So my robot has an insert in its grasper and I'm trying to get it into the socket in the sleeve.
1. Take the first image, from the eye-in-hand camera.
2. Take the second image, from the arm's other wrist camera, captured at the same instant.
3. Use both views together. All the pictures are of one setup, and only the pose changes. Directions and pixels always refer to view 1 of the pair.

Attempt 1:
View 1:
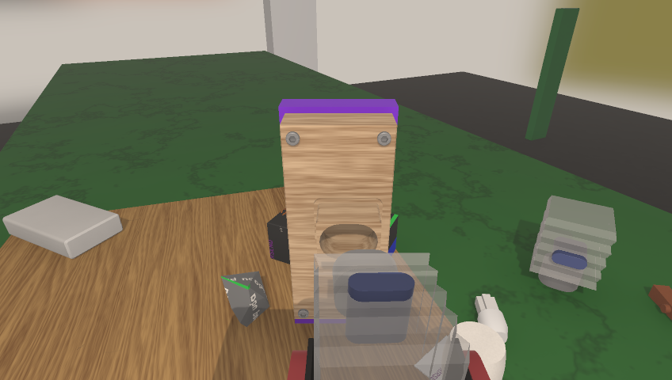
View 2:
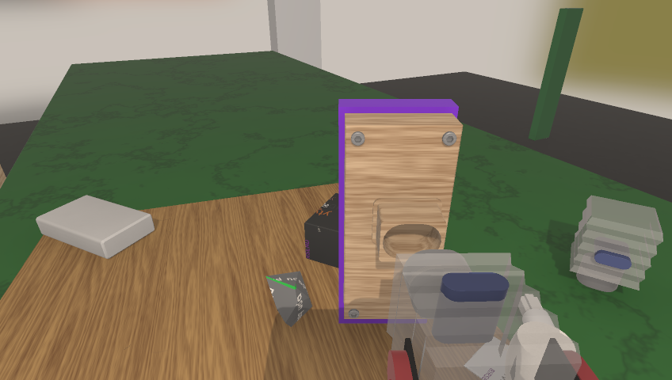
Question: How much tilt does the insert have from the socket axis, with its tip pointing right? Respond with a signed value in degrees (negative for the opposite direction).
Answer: -3
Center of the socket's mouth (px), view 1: (348, 242)
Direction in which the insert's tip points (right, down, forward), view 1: [-0.06, -0.47, 0.88]

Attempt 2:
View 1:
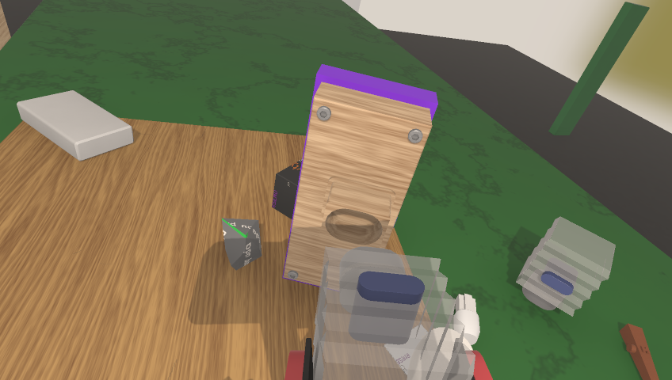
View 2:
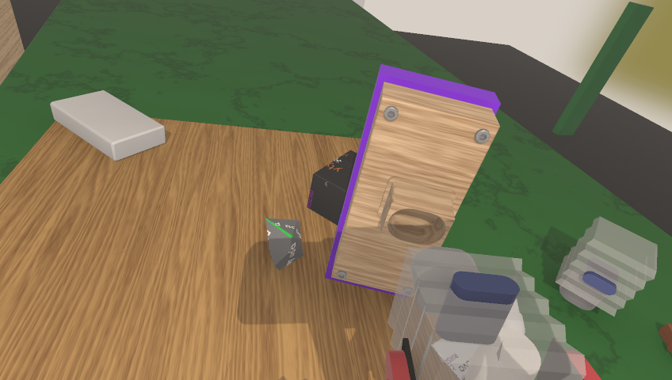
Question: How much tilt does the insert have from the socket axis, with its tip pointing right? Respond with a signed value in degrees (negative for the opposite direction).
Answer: -7
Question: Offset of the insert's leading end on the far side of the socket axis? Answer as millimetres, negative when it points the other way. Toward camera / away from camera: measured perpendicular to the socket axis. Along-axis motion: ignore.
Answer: 0.2
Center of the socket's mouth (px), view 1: (353, 227)
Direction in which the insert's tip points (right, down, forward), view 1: [0.00, -0.50, 0.87]

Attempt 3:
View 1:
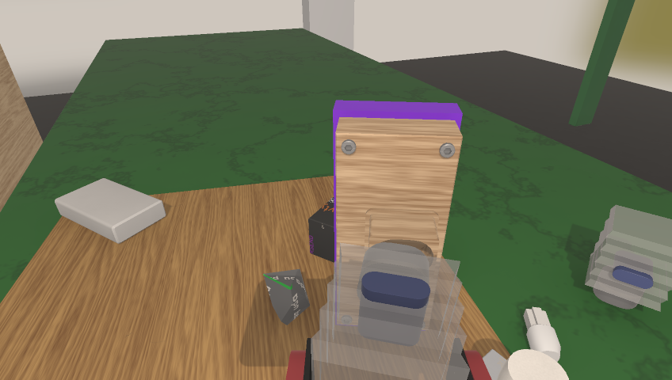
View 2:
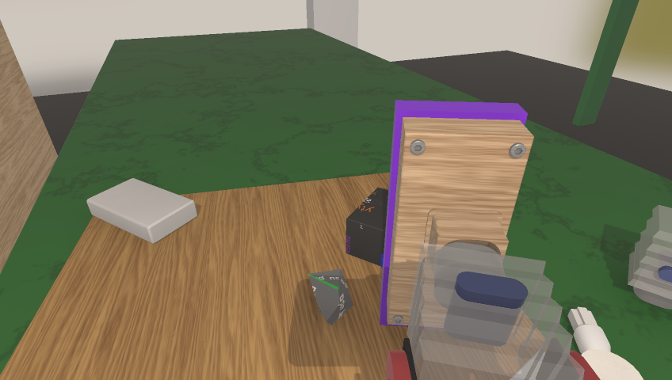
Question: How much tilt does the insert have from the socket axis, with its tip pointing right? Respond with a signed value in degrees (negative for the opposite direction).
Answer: 7
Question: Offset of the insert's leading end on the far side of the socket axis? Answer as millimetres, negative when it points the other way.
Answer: -5.8
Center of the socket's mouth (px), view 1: (402, 257)
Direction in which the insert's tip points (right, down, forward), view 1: [0.20, -0.54, 0.82]

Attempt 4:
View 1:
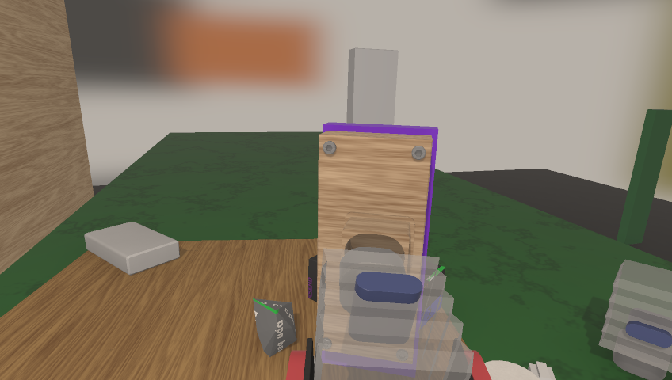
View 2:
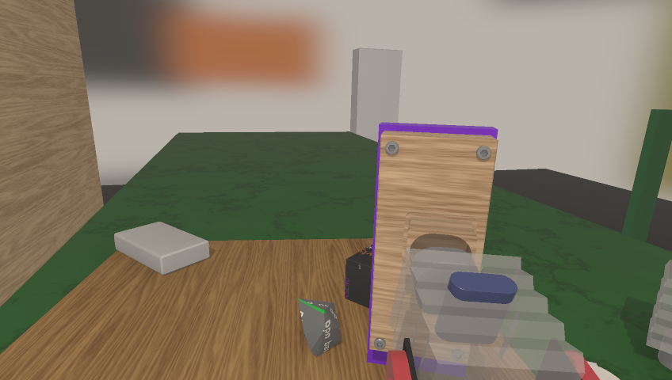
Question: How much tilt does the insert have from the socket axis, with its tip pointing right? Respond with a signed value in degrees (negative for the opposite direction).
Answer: -14
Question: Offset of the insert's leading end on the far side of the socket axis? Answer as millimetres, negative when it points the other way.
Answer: 0.0
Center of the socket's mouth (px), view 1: (374, 255)
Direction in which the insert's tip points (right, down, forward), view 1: [0.00, -0.50, 0.87]

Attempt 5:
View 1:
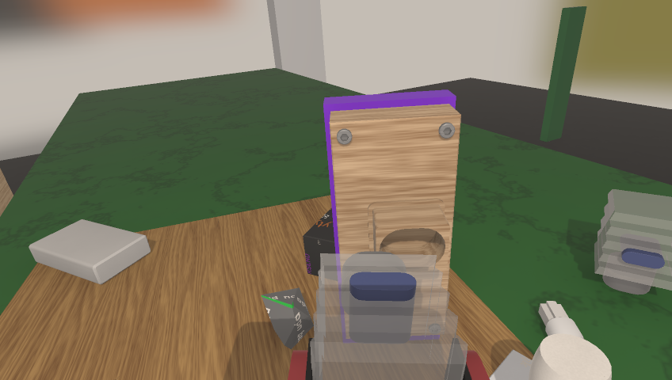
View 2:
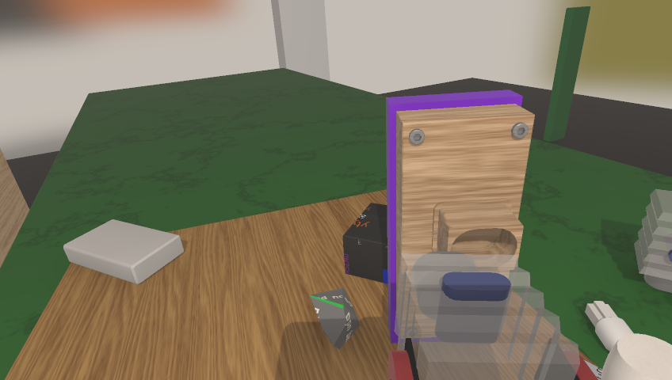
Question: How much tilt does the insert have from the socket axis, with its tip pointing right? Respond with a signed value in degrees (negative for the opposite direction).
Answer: 1
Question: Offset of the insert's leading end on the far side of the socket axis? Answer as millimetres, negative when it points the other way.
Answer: 6.2
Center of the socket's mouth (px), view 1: (412, 249)
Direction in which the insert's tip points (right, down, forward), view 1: [0.02, -0.45, 0.89]
